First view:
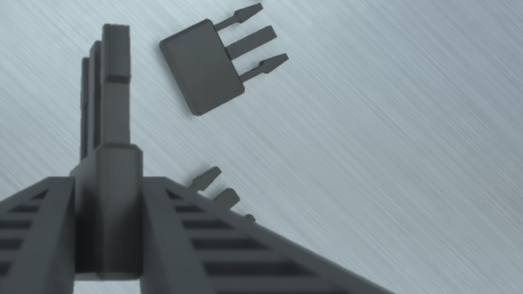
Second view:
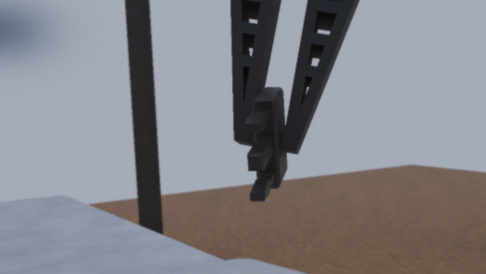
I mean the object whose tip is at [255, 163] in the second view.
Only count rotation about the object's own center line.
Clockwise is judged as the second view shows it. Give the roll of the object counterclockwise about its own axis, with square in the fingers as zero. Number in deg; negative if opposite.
12

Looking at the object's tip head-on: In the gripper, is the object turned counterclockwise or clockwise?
counterclockwise
